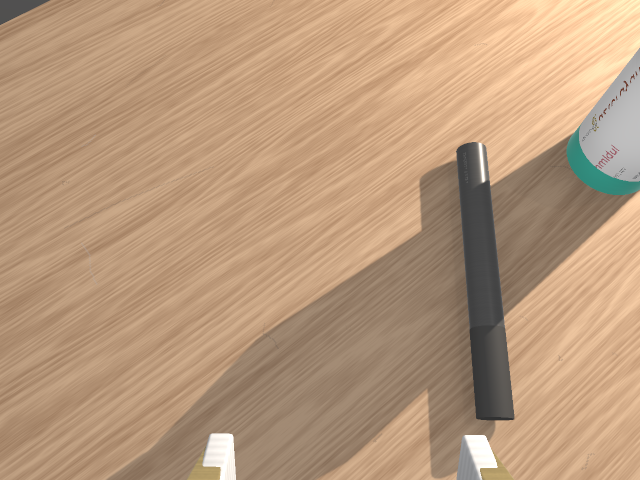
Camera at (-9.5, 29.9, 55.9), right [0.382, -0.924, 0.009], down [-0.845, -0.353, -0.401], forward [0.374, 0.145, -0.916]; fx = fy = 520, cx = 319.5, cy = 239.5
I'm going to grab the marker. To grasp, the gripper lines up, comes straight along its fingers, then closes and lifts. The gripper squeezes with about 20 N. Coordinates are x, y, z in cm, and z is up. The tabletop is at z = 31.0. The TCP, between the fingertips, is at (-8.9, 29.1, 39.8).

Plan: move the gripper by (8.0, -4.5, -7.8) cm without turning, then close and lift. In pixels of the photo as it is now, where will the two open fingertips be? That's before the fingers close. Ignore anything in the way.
(420, 329) and (557, 330)

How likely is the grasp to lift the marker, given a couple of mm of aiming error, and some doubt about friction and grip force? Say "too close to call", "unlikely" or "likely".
likely
